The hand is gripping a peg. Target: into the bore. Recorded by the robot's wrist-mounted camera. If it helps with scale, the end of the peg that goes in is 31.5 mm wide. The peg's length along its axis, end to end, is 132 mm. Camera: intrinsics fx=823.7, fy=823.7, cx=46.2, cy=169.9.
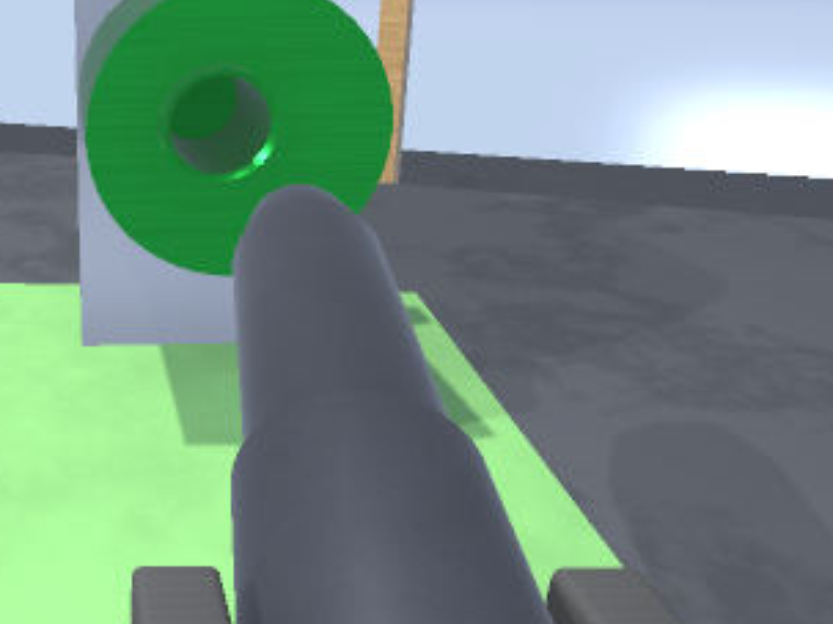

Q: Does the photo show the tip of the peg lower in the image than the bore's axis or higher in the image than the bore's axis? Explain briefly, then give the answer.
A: Tip at (298, 225), bore at (221, 126)
Gap along the axis ≈ 68.7 mm
Pushed straight in, it lands at (236, 155)
Its miss has a component of 28.9 px toward the bottom of the picture
Scale that way ≈ 3.09 px/mm
Offset = 28.9 / 3.09 = 9.4 mm
So: lower
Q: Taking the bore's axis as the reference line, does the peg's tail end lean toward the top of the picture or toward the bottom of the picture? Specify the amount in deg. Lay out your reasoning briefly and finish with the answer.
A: Tip at (298, 225)
50 mm back along its center line: (326, 353)
If it were straight, that would be at (377, 316)
The difference has a component of 40.9 px toward the bottom of the picture
At about 5.08 px/mm, that's 40.9 / 5.08 = 8.1 mm
Its tail end leans asin(8.1 / 50) = 9° that way, so its tip points toward the top of the picture
So: down, 9 degrees
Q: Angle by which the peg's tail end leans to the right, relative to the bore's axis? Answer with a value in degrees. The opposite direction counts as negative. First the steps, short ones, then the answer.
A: Tip at (298, 225)
50 mm back along its center line: (326, 353)
If it were straight, that would be at (377, 316)
The difference has a component of 44.5 px to the left
At about 5.55 px/mm, that's 44.5 / 5.55 = 8.0 mm
Its tail end leans asin(8.0 / 50) = 9° that way, so its tip points to the right
So: -9
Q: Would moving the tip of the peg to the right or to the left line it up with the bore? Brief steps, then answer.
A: Tip at (298, 225), bore at (221, 126)
Gap along the axis ≈ 68.7 mm
Pushed straight in, it lands at (236, 155)
Its miss has a component of 17.0 px to the right
Scale that way ≈ 3.17 px/mm
Offset = 17.0 / 3.17 = 5.4 mm
So: left
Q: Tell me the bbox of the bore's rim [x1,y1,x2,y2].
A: [171, 76, 271, 175]
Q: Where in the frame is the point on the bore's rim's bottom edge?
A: (218, 175)
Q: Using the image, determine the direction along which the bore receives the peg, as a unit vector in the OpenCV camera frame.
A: [0.01, -0.26, 0.97]
